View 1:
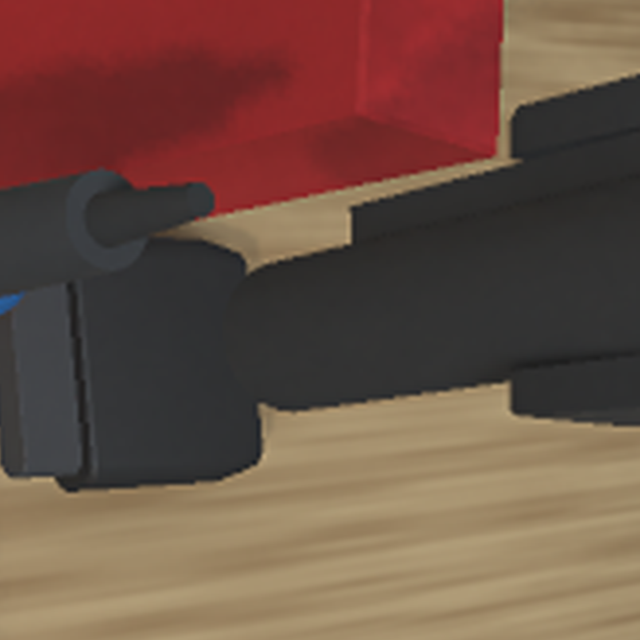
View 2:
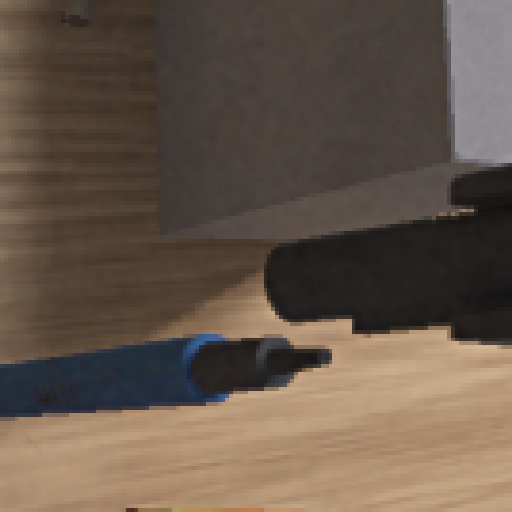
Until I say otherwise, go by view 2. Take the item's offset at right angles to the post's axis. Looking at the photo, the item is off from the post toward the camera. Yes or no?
Yes
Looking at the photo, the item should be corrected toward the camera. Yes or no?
No
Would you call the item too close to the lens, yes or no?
Yes
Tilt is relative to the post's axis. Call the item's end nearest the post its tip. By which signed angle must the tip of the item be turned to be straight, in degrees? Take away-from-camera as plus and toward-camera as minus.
+9°
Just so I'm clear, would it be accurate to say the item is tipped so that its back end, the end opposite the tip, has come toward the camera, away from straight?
No
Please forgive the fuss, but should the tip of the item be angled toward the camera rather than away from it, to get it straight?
No
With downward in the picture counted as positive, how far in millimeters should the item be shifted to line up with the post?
+10.3 mm
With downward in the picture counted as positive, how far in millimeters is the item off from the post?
-10.3 mm
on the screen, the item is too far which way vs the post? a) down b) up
b
